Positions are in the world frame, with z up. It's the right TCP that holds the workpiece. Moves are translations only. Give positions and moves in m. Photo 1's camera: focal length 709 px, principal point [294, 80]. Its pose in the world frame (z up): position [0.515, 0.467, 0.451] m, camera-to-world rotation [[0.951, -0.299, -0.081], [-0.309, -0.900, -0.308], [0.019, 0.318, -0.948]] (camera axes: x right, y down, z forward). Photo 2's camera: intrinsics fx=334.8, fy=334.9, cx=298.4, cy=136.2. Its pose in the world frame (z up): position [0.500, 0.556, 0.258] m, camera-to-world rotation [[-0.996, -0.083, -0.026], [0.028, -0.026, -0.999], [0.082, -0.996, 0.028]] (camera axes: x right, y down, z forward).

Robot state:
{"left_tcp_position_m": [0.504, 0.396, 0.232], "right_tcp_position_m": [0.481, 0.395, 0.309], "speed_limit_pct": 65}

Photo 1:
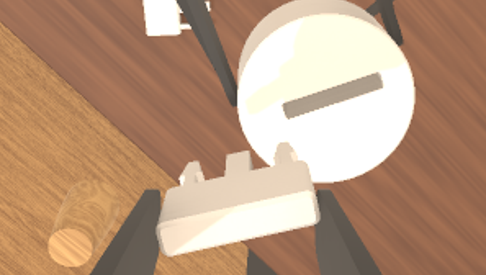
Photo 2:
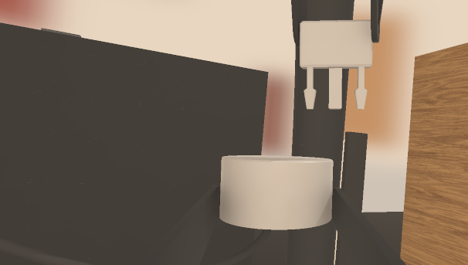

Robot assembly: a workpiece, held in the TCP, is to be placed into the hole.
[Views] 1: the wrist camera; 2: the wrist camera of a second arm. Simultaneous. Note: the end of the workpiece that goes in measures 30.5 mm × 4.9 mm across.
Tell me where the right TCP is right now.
[0.481, 0.395, 0.309]
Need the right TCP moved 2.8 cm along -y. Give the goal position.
[0.481, 0.367, 0.309]
